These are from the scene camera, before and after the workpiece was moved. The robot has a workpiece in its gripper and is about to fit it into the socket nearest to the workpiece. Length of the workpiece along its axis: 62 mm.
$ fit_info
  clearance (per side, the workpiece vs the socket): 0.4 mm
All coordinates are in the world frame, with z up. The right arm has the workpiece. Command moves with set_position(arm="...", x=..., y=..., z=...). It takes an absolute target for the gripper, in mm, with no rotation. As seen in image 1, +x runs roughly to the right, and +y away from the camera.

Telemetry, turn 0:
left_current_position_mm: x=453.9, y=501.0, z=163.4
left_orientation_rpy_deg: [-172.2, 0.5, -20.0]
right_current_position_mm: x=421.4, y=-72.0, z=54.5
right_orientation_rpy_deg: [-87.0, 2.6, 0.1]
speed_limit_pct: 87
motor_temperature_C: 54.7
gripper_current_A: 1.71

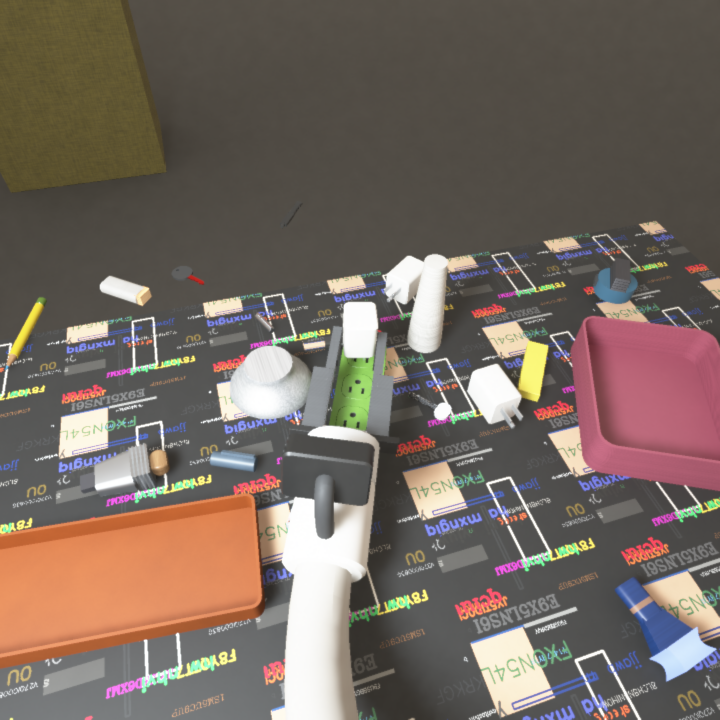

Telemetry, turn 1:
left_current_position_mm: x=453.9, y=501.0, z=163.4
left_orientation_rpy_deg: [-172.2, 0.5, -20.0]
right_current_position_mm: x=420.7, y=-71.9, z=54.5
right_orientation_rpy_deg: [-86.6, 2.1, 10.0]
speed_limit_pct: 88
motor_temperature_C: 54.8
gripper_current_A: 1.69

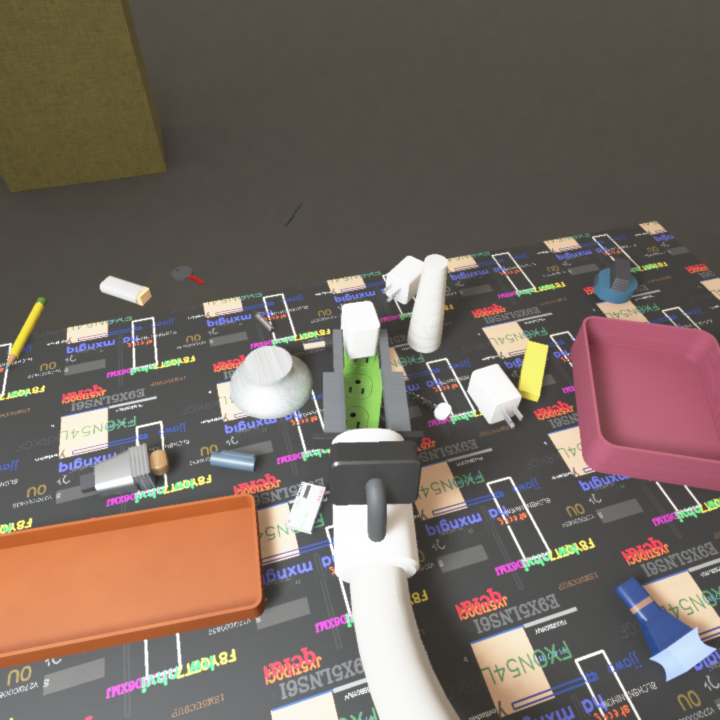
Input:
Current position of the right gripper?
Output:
x=420.7, y=-71.9, z=54.5

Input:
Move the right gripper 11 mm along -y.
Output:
set_position(arm="right", x=420.7, y=-82.9, z=54.5)

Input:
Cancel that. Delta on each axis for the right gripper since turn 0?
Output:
x=-0.7, y=0.1, z=0.0
